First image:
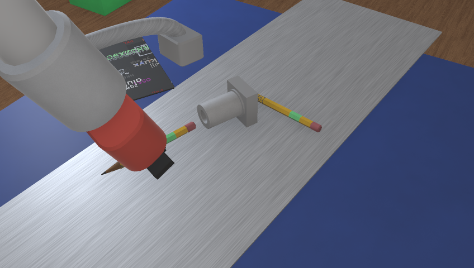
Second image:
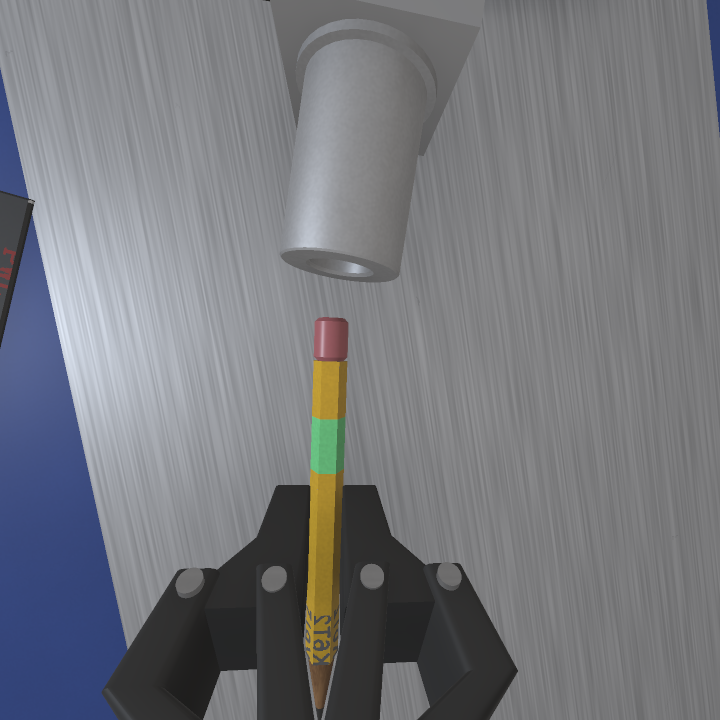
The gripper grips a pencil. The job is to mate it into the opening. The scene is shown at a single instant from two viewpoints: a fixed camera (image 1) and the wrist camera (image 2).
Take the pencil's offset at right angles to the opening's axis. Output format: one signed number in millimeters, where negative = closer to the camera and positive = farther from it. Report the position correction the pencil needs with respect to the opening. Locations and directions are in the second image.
-6

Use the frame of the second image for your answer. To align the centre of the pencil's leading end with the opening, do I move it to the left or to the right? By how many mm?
0 mm

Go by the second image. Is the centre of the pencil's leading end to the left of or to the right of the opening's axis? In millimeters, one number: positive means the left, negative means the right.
0

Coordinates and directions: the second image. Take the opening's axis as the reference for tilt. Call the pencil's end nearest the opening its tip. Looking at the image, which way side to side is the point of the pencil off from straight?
Left
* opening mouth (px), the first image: x=203, y=116
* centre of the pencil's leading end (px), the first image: x=194, y=124
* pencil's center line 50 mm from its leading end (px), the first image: x=153, y=146
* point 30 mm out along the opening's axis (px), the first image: x=177, y=127
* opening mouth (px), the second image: x=339, y=268
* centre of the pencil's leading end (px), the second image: x=331, y=318
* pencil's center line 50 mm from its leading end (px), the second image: x=325, y=512
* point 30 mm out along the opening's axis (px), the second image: x=320, y=394
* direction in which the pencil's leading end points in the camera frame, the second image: [0.03, -1.00, -0.05]
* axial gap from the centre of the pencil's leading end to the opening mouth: 11 mm
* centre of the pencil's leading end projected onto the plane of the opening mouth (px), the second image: x=338, y=273
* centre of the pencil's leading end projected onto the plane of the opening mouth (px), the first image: x=203, y=120

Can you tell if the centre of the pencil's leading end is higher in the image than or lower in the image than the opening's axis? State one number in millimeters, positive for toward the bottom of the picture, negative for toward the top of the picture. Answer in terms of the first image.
4

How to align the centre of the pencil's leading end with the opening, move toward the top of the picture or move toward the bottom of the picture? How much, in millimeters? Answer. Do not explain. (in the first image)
up, 4 mm
